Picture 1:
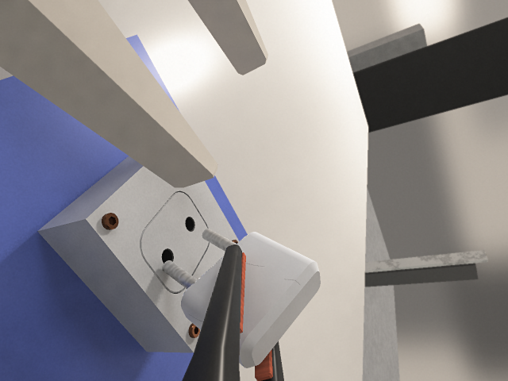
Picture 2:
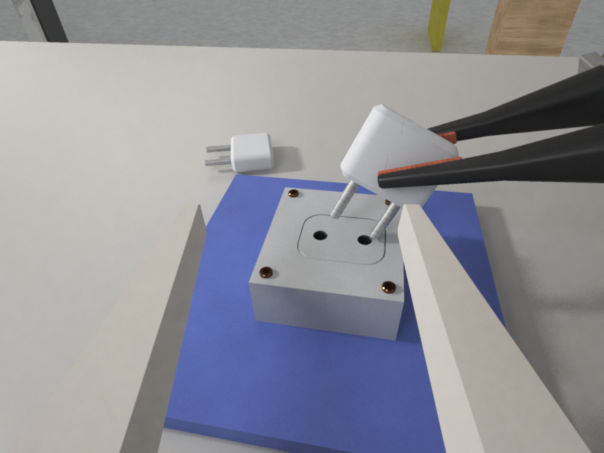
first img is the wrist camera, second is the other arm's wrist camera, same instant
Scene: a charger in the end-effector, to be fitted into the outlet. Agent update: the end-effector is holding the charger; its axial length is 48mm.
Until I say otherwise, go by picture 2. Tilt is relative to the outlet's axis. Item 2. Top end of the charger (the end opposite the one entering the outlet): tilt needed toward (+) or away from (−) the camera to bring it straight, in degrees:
16.2°
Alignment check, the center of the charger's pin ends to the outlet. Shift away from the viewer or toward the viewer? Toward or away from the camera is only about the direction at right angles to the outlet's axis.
toward
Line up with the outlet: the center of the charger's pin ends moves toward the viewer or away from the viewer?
toward
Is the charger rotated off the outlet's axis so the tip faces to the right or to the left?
left
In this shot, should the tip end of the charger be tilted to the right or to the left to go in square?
It should be tilted to the right.
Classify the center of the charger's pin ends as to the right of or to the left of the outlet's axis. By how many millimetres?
4.5 mm right
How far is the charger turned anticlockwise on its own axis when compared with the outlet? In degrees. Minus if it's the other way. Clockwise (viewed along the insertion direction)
0.0
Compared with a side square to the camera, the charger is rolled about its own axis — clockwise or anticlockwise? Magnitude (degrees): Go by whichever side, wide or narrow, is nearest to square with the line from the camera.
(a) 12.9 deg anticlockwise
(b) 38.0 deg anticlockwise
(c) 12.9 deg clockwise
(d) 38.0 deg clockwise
a
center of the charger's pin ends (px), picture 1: (186, 248)
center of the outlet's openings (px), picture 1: (179, 239)
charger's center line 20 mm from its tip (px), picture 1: (223, 272)
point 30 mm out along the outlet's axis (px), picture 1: (246, 228)
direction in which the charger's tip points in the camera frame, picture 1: [-0.74, -0.29, 0.61]
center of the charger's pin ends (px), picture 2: (353, 227)
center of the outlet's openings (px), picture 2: (342, 237)
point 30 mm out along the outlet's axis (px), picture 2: (345, 178)
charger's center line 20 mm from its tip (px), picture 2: (379, 187)
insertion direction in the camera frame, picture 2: [0.03, 0.76, 0.65]
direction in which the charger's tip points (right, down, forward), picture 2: [-0.45, 0.79, 0.42]
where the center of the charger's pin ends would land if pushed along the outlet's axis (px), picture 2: (352, 236)
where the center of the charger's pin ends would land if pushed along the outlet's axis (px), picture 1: (176, 250)
